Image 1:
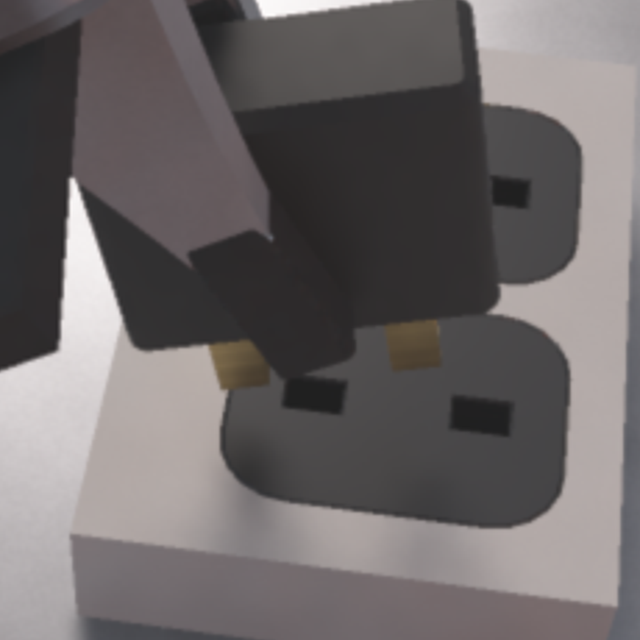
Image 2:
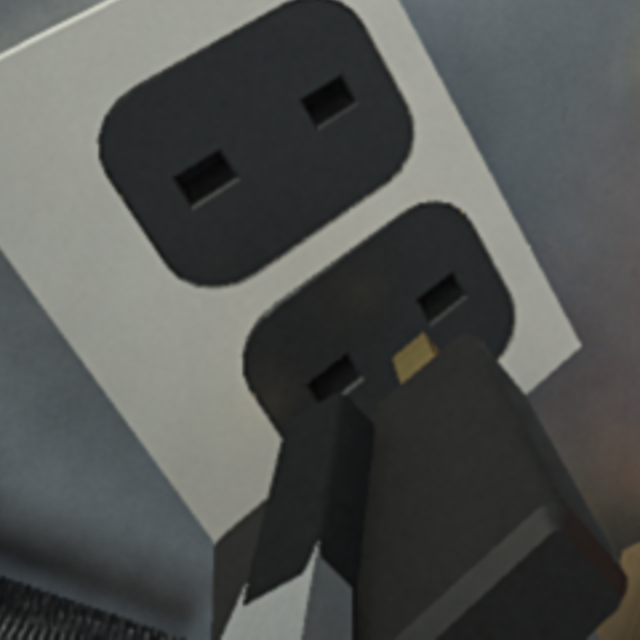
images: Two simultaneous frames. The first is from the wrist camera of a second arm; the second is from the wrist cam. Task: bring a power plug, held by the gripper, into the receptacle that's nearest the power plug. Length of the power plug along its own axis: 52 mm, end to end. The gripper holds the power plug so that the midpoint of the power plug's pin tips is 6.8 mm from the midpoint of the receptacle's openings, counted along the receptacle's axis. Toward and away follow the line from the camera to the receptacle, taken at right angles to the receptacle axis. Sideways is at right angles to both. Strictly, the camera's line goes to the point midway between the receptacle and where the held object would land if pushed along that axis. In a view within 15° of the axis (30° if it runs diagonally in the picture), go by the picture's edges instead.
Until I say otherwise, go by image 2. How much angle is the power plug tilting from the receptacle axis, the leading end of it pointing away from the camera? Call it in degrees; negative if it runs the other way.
-1

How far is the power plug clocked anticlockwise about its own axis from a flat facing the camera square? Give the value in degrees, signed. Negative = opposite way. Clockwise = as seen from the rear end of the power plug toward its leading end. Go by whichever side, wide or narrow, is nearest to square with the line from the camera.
+24

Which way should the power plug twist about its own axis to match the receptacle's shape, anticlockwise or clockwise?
Clockwise

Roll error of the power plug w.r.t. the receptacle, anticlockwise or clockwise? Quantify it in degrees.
Anticlockwise, 9 degrees
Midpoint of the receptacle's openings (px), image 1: x=398, y=404
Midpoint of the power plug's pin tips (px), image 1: x=330, y=368
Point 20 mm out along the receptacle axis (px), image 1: x=412, y=302
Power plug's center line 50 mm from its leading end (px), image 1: x=268, y=76
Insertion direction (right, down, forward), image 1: [-0.04, 0.59, 0.81]
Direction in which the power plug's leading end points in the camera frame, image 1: [0.15, 0.57, 0.81]
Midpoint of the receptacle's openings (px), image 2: x=390, y=338
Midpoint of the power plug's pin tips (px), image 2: x=359, y=397
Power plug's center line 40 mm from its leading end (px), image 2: x=411, y=609
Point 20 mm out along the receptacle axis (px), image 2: x=434, y=391
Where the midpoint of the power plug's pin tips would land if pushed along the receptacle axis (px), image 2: x=347, y=379
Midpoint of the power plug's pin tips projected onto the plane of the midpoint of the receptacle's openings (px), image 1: x=327, y=402

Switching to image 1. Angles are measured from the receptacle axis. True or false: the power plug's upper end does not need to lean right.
false

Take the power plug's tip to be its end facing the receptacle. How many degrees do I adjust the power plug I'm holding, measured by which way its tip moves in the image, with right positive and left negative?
-11°
